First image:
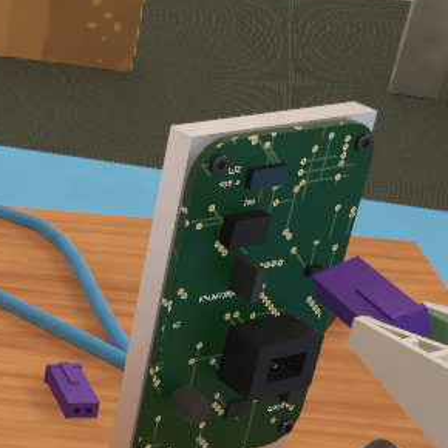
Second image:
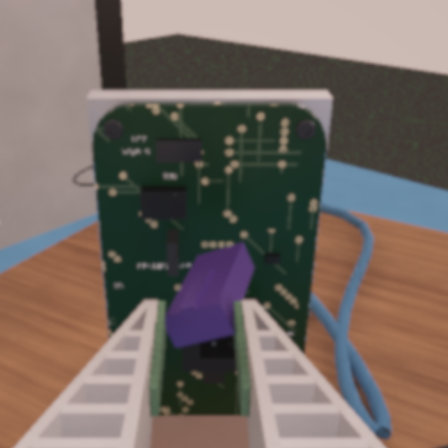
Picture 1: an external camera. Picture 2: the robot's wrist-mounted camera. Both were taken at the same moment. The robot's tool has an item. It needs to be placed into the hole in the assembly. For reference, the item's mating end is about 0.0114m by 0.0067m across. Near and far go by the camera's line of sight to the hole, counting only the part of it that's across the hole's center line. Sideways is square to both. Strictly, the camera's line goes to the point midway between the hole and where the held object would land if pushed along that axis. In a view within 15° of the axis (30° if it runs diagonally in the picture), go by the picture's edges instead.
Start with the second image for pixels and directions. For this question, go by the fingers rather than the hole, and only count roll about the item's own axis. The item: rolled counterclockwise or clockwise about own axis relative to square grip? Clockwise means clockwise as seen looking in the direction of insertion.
counterclockwise

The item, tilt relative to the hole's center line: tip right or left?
right

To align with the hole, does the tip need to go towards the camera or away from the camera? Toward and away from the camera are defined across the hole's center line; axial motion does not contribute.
away

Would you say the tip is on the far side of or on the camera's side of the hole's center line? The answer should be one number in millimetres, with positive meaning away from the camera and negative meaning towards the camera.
-28.7

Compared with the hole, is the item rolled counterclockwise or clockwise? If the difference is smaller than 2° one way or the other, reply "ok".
counterclockwise

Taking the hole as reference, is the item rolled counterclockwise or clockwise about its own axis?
counterclockwise
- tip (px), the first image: (336, 276)
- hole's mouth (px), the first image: (286, 367)
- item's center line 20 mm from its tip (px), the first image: (384, 317)
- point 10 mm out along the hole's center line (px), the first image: (315, 387)
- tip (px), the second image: (226, 261)
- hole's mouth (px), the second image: (222, 346)
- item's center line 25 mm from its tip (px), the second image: (199, 321)
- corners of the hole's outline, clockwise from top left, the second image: (199, 335), (245, 335), (244, 357), (199, 357)
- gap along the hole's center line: 7.0 mm
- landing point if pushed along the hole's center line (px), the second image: (225, 247)
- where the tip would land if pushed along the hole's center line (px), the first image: (314, 264)
